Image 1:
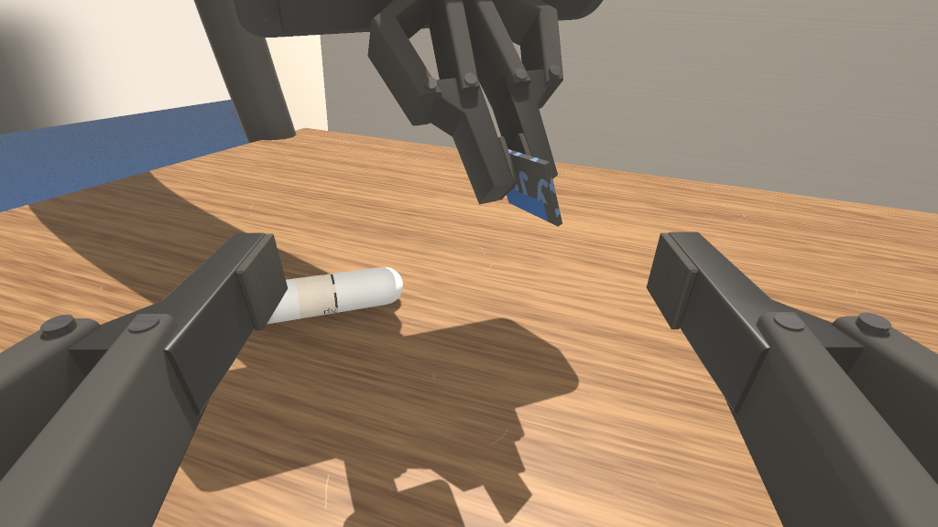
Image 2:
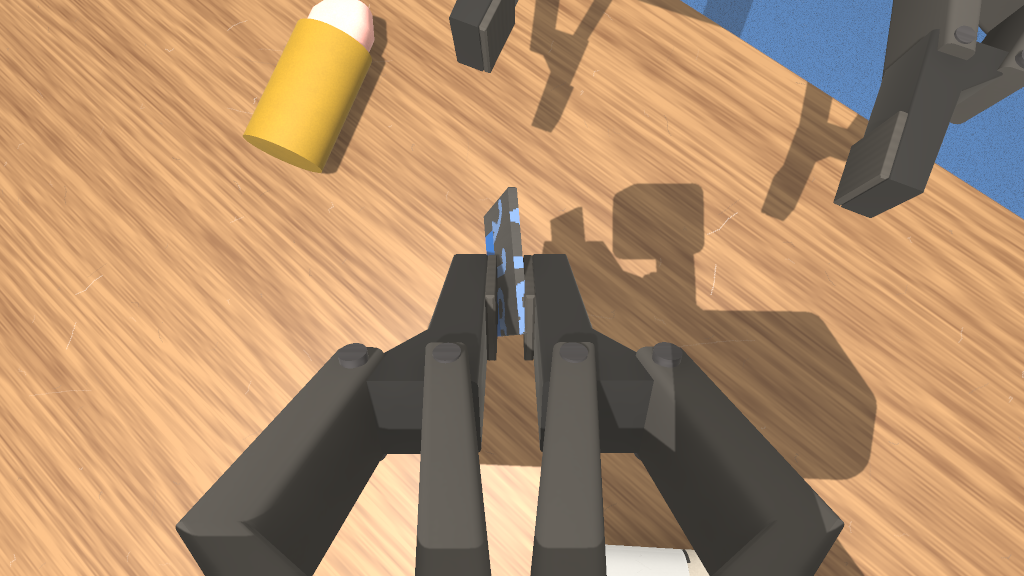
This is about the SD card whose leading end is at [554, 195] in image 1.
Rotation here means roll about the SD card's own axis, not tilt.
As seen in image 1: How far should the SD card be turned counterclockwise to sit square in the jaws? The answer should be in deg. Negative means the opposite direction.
-15.7
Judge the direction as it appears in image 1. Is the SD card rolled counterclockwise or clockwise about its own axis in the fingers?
counterclockwise
